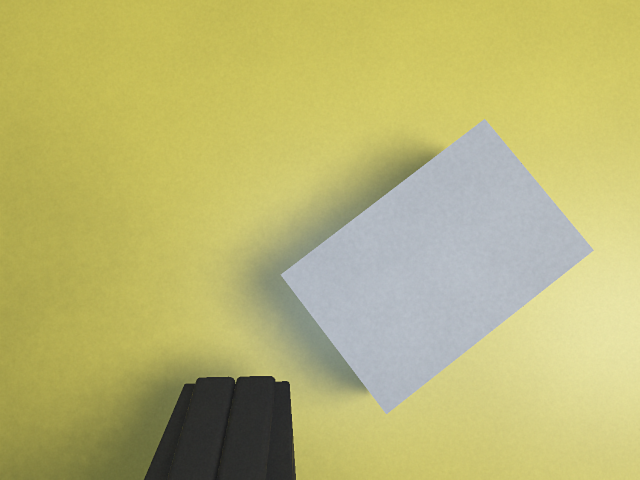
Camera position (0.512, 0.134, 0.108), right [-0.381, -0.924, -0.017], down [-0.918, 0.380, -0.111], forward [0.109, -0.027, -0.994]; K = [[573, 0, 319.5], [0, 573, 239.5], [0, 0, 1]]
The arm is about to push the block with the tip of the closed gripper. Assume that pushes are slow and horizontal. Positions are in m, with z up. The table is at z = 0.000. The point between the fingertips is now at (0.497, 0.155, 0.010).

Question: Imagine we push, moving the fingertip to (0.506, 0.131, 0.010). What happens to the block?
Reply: It slides along with almost no turn.
